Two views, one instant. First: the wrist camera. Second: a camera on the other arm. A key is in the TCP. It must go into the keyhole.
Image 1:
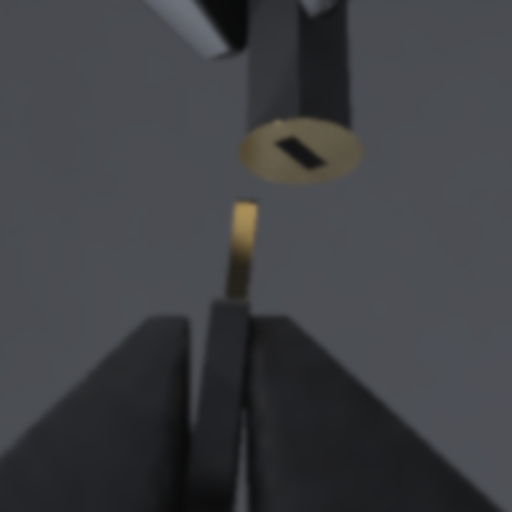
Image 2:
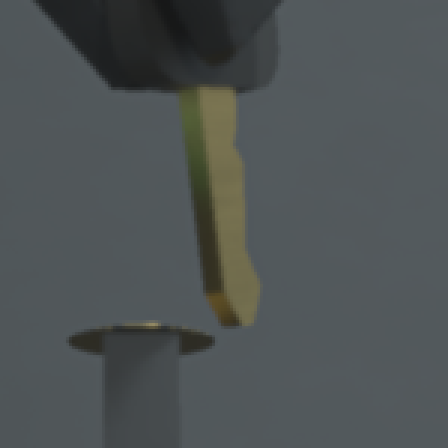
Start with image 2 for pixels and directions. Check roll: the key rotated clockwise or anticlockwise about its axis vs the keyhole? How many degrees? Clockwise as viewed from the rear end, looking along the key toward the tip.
Clockwise, 36°

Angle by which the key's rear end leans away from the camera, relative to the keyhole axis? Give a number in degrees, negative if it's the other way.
-18

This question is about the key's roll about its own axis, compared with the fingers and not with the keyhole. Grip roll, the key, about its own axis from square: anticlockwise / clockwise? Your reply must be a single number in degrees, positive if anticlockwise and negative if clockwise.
-1

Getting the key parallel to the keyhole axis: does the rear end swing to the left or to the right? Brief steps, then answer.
Tip at (238, 325)
20 mm back along its center line: (207, 86)
If it were straight, that would be at (233, 104)
The difference has a component of 28.3 px to the left
At about 11.71 px/mm, that's 28.3 / 11.71 = 2.4 mm
Its rear end leans asin(2.4 / 20) = 7° that way, so its tip points to the right
Answer: Right

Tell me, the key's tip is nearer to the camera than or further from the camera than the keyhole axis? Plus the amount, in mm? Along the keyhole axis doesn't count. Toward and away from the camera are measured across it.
Further, 3.0 mm
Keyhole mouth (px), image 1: (301, 153)
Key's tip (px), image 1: (247, 205)
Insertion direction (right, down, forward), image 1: [0.02, -0.87, 0.50]
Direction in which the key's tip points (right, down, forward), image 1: [0.08, -0.66, 0.75]
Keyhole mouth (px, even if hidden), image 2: (141, 342)
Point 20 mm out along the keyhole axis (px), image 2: (141, 114)
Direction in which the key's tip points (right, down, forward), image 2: [0.13, 0.99, 0.06]
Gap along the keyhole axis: 2.1 mm
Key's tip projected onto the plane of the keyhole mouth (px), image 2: (238, 350)
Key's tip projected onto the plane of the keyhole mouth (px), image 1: (247, 187)
